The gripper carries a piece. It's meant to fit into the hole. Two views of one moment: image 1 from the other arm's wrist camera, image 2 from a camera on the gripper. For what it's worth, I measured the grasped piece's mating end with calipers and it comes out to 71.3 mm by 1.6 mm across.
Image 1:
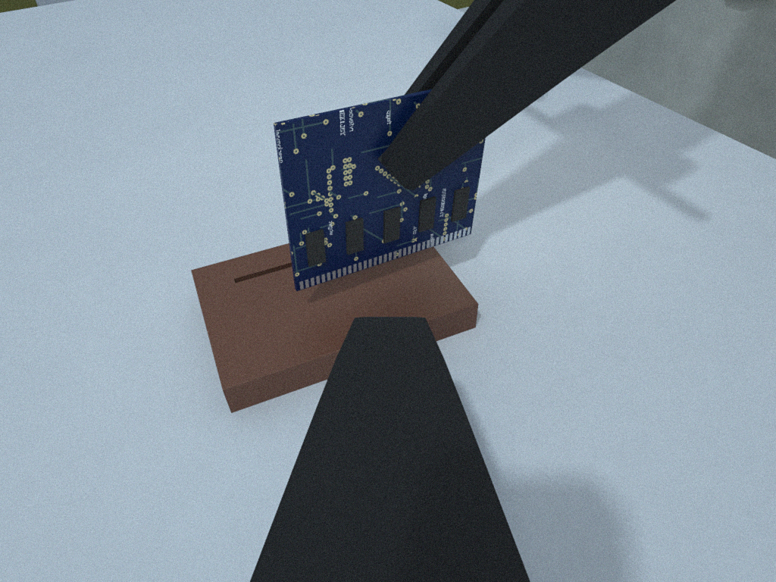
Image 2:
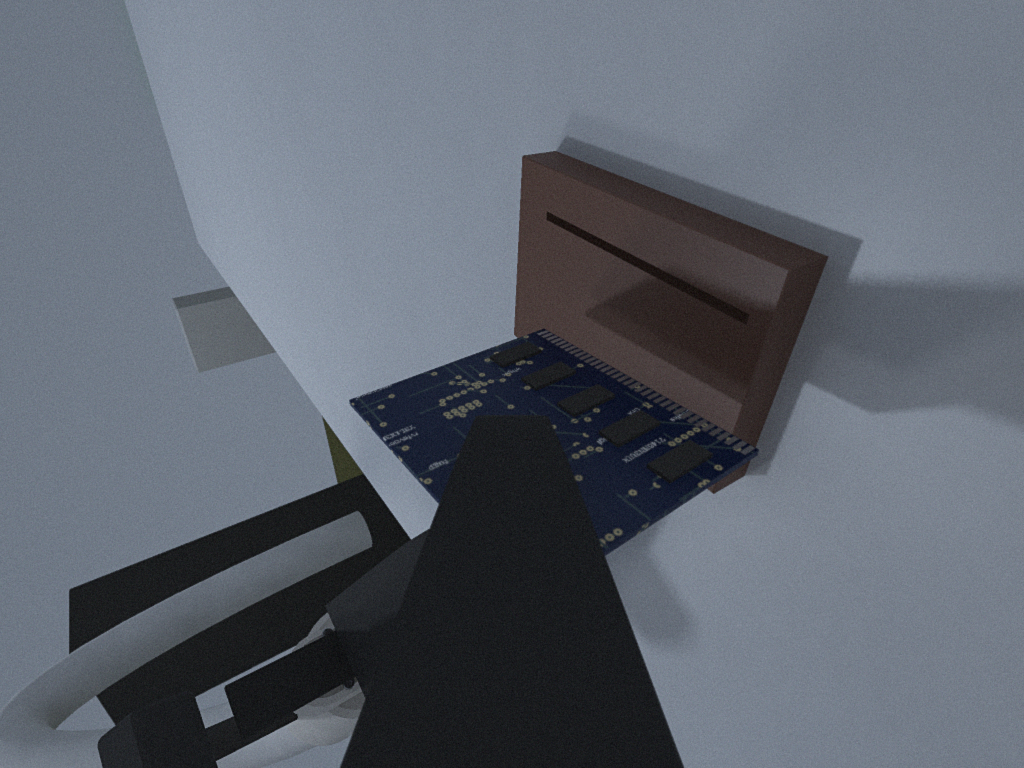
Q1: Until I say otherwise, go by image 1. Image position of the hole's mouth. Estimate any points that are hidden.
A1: (325, 255)

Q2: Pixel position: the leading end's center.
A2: (388, 260)

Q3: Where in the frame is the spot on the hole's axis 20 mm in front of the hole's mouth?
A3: (319, 213)

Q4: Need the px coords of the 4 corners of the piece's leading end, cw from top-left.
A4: (298, 287), (465, 233), (467, 235), (300, 290)

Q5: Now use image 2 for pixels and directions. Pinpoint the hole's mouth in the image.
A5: (630, 259)

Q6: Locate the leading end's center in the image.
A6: (633, 381)

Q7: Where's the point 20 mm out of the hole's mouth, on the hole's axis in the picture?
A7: (569, 275)

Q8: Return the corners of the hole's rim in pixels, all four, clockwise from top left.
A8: (547, 211), (747, 313), (744, 323), (547, 220)

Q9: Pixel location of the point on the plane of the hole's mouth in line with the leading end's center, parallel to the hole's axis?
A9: (661, 369)

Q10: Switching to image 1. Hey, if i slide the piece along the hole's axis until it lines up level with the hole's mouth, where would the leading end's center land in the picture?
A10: (388, 280)

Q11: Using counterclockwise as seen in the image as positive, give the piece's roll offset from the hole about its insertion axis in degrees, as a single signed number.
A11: 5

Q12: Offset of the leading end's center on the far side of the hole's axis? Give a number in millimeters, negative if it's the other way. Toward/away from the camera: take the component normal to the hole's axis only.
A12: -17.9

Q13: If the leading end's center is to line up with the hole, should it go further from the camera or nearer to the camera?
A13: Further

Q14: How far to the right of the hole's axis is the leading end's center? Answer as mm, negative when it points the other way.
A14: +23.6

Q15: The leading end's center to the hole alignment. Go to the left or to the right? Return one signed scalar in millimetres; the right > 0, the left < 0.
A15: -23.6
